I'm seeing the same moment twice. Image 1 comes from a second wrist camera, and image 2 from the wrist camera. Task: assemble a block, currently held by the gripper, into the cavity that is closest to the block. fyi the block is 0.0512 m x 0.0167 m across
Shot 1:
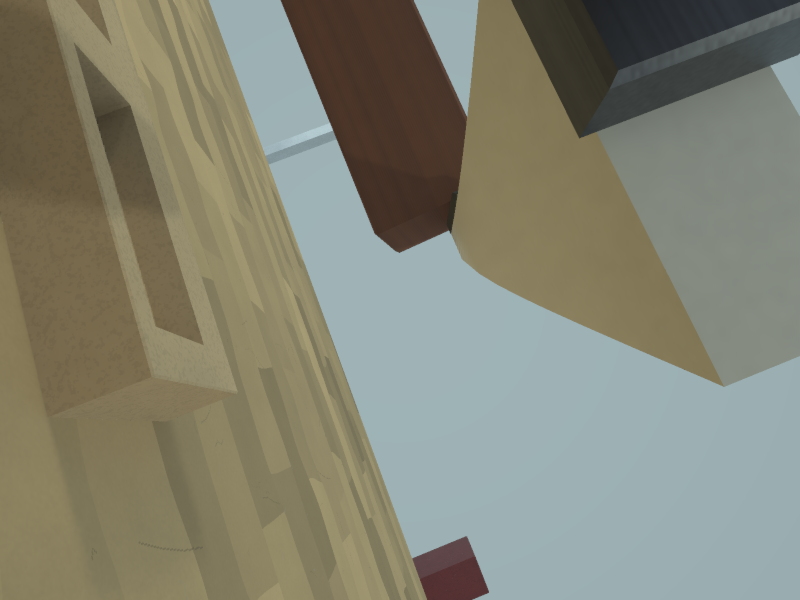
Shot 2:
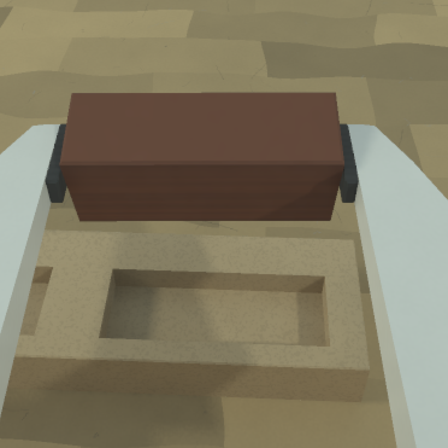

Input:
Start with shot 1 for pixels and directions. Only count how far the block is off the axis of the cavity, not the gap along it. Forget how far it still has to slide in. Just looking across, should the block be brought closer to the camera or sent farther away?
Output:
closer

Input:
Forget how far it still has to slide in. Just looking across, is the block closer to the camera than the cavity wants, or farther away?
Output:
farther away

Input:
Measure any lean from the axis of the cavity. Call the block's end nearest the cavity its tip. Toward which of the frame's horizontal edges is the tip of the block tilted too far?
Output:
Toward the bottom edge

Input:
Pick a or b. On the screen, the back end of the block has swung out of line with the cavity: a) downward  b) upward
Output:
b

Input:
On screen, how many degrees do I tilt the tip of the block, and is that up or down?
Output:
5.8°, up

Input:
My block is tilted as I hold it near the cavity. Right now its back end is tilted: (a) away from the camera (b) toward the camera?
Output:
b

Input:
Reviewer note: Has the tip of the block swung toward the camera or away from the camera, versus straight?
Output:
The tip has swung 10.4° away from the camera.
